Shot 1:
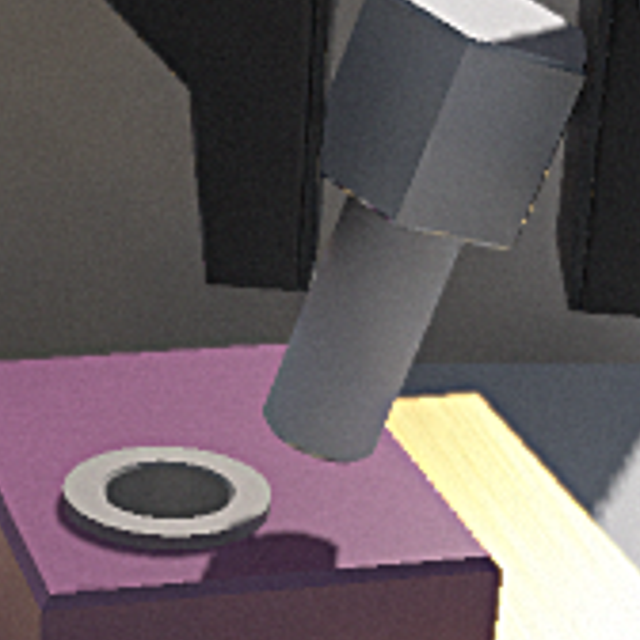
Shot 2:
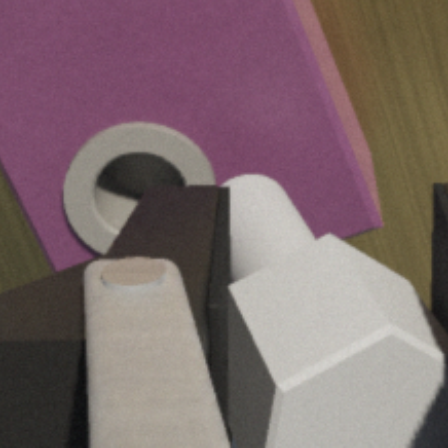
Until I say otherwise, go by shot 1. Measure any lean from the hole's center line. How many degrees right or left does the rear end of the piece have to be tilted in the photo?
17° left.
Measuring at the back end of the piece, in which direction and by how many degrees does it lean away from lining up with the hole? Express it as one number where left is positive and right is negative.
-17°
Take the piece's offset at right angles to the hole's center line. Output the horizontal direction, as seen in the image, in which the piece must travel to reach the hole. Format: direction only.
left
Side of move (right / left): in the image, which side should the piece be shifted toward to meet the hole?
Left
